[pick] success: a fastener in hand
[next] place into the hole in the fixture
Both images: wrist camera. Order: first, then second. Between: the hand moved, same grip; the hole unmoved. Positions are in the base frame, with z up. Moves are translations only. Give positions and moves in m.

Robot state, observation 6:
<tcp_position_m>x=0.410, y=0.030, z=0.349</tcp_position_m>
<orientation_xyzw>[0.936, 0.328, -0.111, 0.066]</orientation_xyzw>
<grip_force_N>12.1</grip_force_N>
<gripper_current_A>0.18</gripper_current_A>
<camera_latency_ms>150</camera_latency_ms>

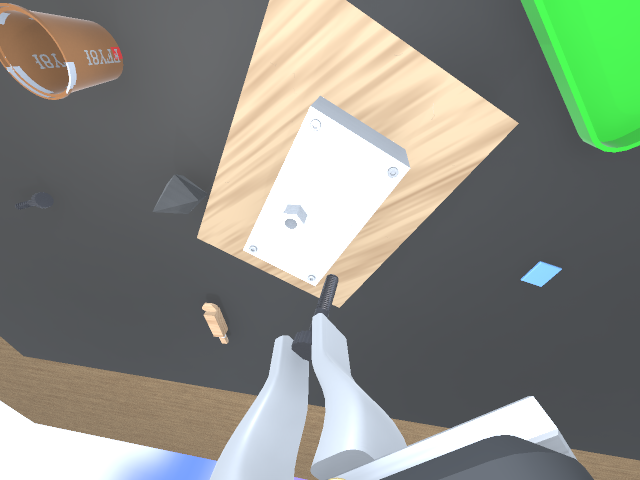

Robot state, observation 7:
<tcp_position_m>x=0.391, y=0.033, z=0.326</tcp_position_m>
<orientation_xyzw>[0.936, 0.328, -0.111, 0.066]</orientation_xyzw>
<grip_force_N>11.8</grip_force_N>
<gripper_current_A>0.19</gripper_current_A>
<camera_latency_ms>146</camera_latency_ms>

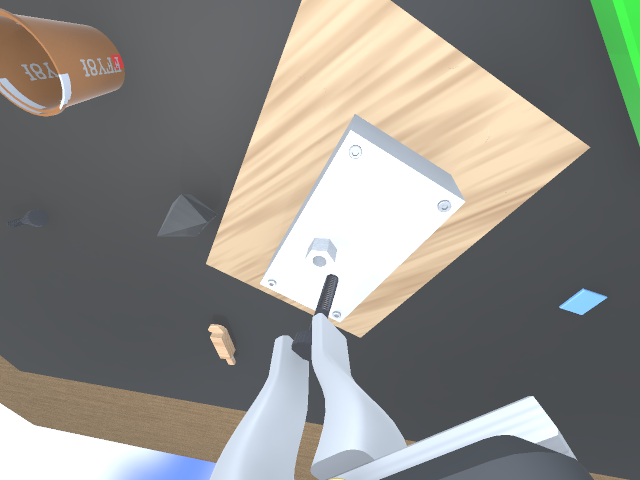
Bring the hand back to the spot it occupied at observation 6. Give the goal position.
x=0.410, y=0.030, z=0.349
